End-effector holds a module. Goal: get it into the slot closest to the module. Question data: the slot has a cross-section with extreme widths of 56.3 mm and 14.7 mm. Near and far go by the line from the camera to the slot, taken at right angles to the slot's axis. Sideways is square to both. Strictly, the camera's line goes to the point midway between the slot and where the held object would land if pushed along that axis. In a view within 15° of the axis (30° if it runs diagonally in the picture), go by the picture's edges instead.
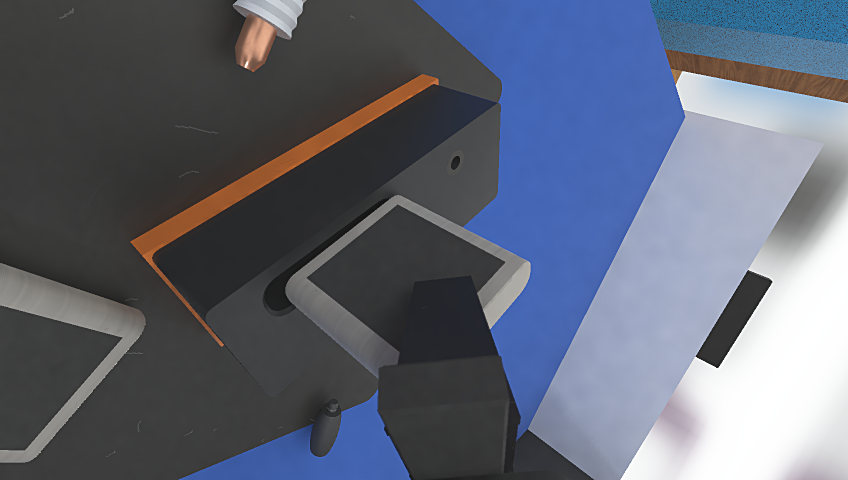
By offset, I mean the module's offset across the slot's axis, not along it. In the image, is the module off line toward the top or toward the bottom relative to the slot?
Toward the top
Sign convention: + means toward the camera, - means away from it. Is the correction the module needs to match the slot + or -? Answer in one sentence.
The correction is +.
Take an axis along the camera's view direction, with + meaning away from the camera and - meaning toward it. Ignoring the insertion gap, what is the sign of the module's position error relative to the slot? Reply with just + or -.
+
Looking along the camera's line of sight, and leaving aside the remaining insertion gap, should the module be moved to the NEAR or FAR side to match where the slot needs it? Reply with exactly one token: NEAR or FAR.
NEAR
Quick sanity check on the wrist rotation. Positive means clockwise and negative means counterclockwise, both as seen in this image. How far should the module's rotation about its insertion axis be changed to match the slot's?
2°
